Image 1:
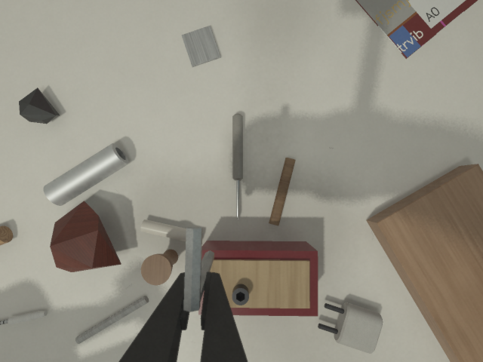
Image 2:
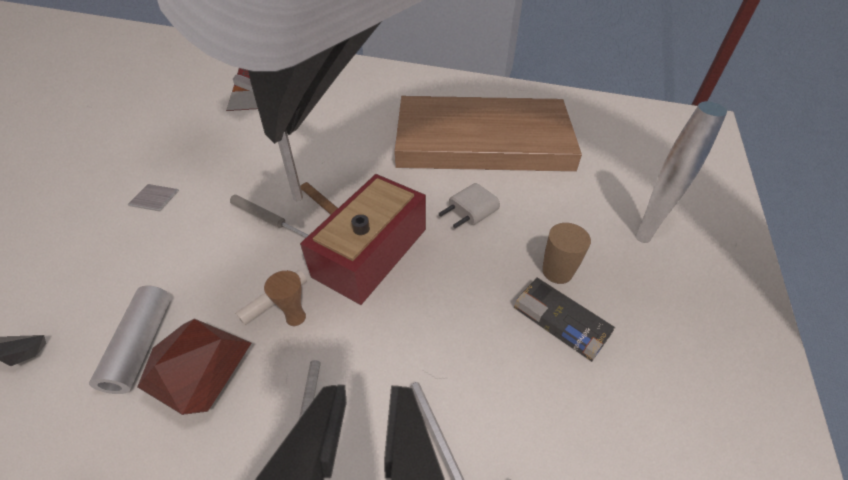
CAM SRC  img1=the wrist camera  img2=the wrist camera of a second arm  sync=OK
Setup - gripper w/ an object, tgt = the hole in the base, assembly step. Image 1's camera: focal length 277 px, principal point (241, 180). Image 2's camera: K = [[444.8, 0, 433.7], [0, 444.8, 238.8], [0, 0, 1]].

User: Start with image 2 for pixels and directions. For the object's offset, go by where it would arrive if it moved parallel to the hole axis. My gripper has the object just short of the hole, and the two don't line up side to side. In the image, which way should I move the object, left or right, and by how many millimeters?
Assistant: Right, 38.8 mm
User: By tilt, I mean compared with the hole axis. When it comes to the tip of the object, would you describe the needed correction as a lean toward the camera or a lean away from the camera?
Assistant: Away
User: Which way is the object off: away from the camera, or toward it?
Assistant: away
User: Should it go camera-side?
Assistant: Yes.
